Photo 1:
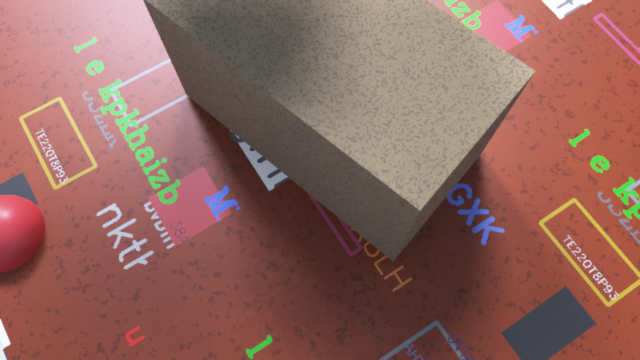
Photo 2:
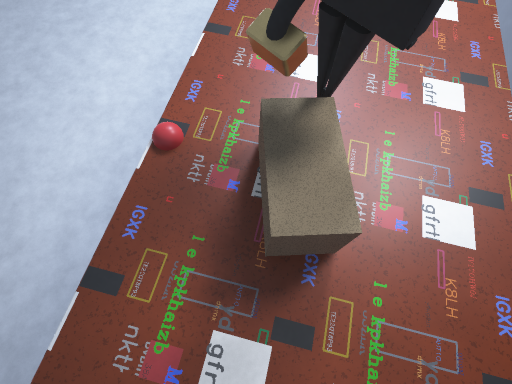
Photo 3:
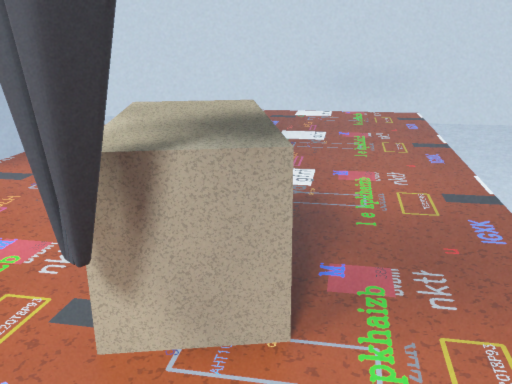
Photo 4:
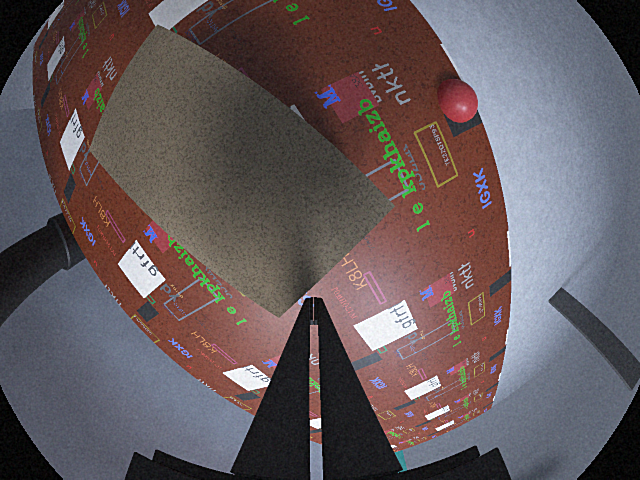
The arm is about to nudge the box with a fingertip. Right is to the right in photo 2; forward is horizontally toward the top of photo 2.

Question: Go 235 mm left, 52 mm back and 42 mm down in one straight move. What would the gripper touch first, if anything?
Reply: The box
